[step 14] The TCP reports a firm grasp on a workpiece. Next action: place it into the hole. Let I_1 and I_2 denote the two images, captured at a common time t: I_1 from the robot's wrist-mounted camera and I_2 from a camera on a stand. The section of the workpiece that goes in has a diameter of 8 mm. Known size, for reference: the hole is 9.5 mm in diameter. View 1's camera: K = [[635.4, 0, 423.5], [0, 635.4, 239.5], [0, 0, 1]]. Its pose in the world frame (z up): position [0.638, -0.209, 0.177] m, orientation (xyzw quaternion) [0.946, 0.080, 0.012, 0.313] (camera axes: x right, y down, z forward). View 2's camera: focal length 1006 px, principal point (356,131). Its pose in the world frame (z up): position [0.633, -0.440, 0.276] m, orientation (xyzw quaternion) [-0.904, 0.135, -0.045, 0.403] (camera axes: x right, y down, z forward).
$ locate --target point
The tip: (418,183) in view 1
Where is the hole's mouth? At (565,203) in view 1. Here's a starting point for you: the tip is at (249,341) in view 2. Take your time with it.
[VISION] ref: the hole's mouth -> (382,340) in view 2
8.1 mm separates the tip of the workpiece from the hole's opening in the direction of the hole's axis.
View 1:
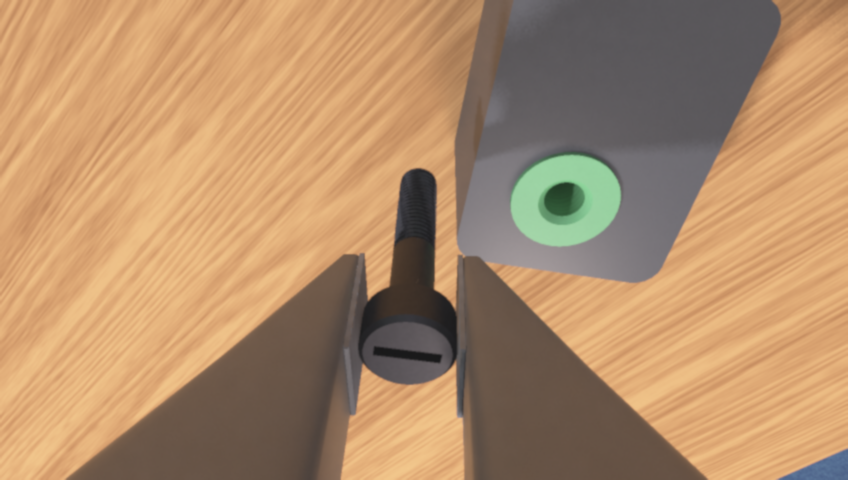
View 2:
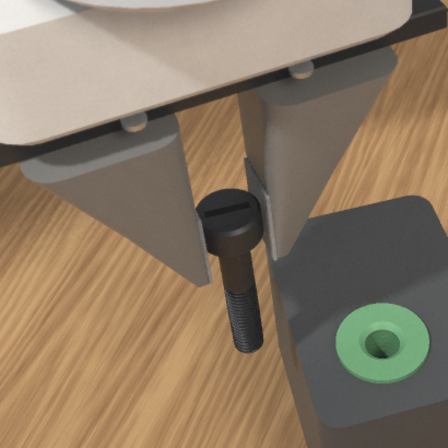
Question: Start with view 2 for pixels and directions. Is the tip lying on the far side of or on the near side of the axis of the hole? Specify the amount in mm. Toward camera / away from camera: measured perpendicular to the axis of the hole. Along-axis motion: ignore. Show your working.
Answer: View 2: tip at (249,341), hole at (382,340)
View 1: tip at (418,183), hole at (565,203)
Let g be the gap along the axis, d the offset away from view 2's camera, and s the offset to the right in view 2
s ≈ -35.1 mm
In view 2 it looks 0.1 mm out along the axis: 0.59 g + 0.8 d + 0.09 s = 0.1
In view 1 it looks -12.5 mm out along the axis: 0.57 g - 0.64 d + 0.52 s = -12.5
Solving: g = 8.0 mm, d = -1.8 mm
Final answer: Near side, 1.8 mm
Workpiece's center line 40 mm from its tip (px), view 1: (410,310)
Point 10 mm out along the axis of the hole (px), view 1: (572,227)
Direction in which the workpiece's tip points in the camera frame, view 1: [0.03, -0.59, 0.80]
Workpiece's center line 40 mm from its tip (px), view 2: (231,238)
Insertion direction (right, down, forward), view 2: [0.03, 0.74, 0.67]
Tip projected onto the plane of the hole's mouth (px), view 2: (252,360)
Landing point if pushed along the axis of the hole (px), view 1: (419,164)
